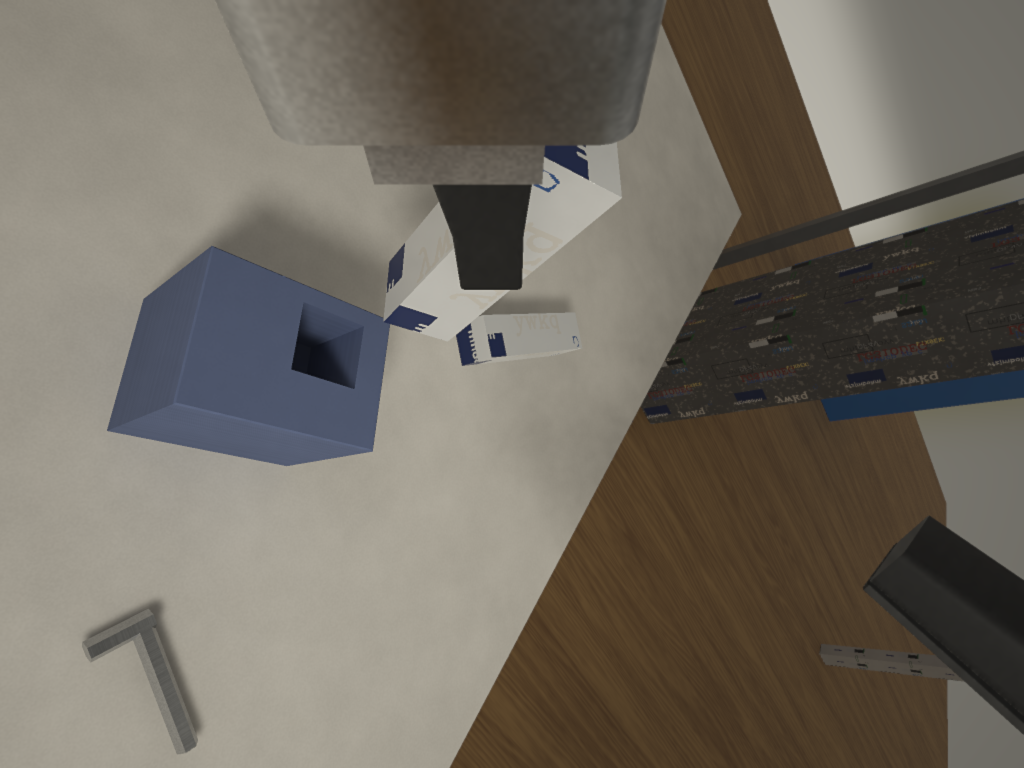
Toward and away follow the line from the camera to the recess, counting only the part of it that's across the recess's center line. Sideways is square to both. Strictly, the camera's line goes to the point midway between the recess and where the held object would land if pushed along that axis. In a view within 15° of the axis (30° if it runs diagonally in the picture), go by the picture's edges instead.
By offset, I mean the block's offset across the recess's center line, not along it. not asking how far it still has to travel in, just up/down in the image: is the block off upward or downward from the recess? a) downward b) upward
b
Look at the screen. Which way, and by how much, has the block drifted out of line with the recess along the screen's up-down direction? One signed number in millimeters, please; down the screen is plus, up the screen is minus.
-2 mm
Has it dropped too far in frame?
No
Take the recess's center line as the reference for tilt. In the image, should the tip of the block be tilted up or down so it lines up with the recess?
up
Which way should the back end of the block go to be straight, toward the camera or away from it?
Away from the camera, by 6°.
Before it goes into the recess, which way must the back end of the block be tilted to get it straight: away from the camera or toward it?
The back end must be tilted 6° away from the camera.
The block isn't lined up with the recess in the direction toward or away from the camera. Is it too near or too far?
Too far
